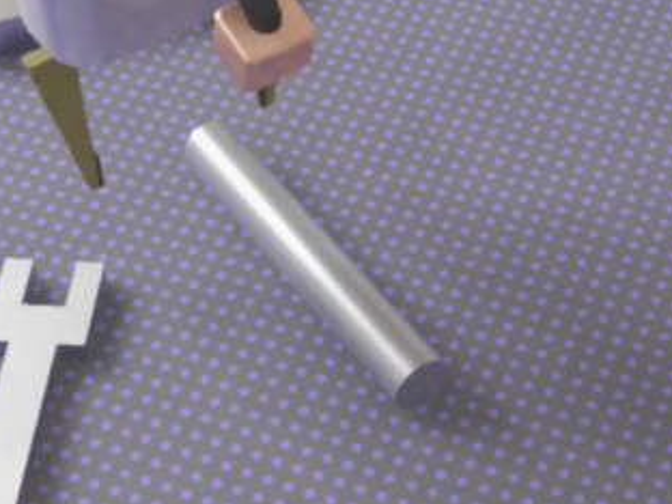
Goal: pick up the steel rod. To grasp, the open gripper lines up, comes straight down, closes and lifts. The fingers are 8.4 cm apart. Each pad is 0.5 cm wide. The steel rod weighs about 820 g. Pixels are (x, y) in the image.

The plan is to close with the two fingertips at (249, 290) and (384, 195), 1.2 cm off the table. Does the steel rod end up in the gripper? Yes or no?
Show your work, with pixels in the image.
Way in: clear.
The fingers overlap it by 1.5 cm from their tips.
Width at the pads: 2.8 cm
Once gripped, the pads press on it about 10° from head-on.
Weight: about 820 g
Center of mass: (308, 256), 0.5 cm horizontally from the middle of where it's gripped
The pads can hold that.
Answer: Yes
